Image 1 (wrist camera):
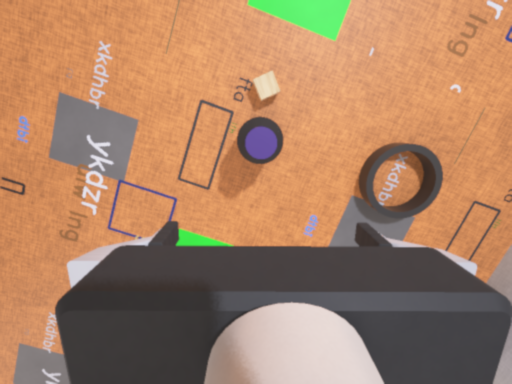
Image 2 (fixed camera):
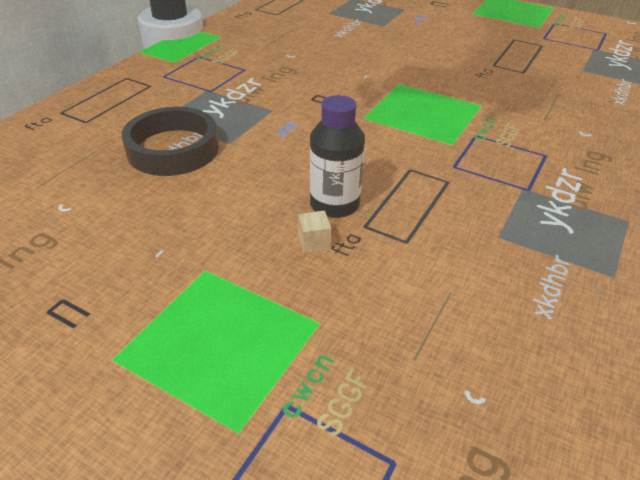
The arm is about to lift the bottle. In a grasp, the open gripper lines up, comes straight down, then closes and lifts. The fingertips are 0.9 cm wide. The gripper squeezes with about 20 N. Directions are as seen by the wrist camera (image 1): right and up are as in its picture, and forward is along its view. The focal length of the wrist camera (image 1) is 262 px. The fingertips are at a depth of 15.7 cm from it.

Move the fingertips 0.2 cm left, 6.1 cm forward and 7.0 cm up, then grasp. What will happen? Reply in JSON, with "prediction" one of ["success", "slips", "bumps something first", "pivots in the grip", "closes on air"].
{"prediction": "closes on air"}
